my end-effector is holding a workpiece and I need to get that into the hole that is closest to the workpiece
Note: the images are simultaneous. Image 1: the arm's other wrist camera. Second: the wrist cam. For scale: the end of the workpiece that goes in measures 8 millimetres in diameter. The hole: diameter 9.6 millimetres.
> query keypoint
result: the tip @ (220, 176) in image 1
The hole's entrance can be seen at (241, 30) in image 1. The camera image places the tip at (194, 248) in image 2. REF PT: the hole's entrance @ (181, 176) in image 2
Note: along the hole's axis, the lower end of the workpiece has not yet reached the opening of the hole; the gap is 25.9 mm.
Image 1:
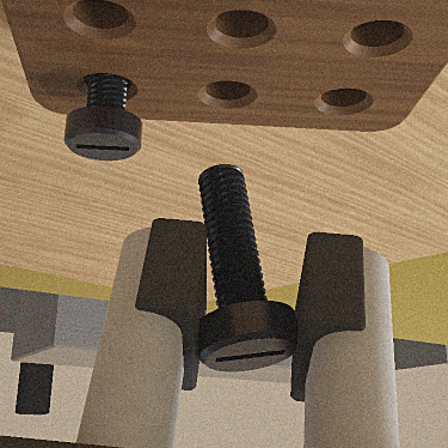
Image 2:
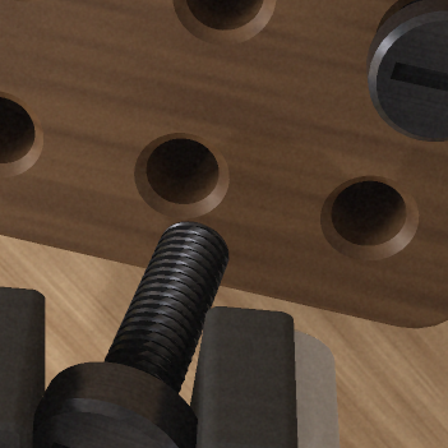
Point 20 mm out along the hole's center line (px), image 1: (240, 133)
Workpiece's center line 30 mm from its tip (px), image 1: (249, 346)
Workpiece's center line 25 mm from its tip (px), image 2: (125, 414)
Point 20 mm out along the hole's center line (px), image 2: (166, 252)
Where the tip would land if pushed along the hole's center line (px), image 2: (210, 149)
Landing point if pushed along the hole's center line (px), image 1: (222, 43)
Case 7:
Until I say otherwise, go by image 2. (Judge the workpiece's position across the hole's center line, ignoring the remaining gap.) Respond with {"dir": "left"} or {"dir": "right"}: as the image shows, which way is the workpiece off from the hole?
{"dir": "right"}
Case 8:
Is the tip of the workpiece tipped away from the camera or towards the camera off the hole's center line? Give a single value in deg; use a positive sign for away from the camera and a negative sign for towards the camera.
-11
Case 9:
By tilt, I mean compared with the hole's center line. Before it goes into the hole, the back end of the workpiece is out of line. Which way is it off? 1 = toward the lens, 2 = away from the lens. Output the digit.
2
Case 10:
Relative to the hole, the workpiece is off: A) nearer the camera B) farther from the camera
A
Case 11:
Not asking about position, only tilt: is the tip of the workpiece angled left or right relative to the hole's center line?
Right
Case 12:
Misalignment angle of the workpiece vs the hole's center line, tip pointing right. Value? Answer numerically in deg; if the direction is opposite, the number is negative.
9
